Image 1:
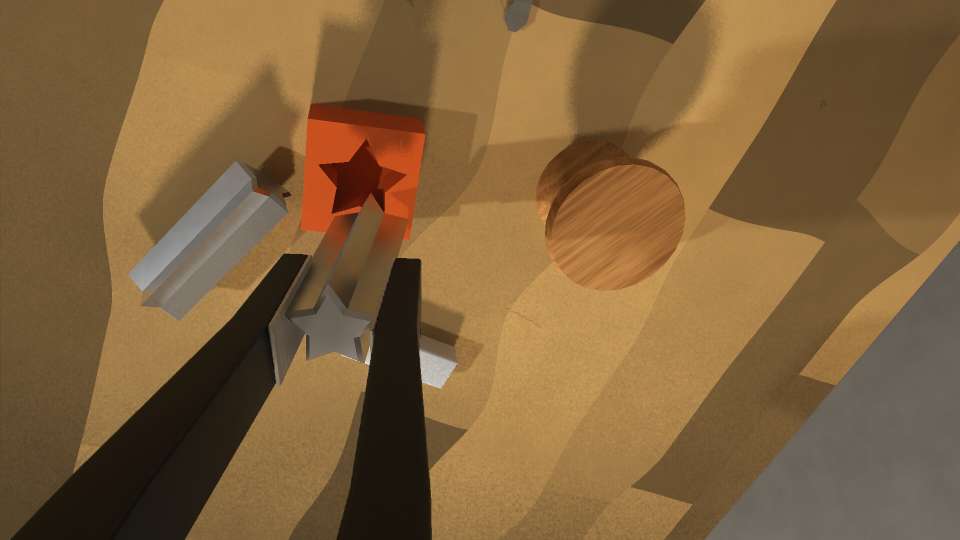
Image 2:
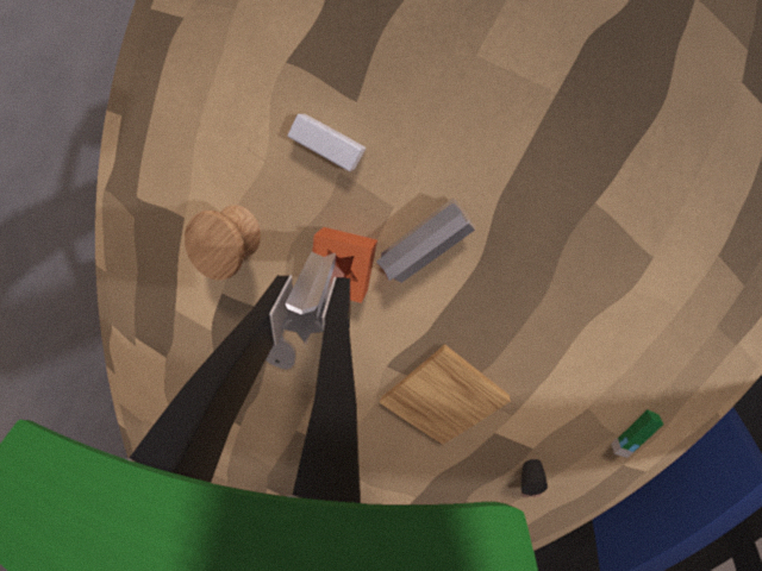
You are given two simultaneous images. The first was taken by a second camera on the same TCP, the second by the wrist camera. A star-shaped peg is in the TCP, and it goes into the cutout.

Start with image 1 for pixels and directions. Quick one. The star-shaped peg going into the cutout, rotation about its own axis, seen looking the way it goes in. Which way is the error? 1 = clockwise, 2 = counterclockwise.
2

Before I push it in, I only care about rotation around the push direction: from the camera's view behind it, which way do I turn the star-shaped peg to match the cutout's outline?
Clockwise

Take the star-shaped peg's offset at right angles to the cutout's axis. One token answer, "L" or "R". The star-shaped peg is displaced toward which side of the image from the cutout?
R

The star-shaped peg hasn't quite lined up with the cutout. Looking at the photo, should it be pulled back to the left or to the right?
It should be pulled back to the left.

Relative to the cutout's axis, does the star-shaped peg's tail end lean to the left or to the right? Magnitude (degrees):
Left, 10.7°

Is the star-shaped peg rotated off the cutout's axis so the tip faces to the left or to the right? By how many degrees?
Right, 10.7°

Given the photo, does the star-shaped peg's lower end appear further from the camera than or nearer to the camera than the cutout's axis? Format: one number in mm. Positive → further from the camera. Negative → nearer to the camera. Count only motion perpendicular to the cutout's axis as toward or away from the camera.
7.6

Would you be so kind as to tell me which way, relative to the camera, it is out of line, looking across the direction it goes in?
Away from the camera

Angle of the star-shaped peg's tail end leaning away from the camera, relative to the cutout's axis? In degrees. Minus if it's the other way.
-1.6
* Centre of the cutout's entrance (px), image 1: (361, 183)
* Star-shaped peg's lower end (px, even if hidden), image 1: (373, 227)
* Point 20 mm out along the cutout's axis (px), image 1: (362, 210)
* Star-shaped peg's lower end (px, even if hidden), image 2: (324, 266)
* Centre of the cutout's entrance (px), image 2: (338, 269)
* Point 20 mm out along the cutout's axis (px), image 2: (326, 284)
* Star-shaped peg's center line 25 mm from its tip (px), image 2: (315, 289)
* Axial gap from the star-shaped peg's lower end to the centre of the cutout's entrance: 14.6 mm
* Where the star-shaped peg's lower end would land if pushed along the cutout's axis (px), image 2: (333, 256)
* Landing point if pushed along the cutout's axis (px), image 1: (371, 206)
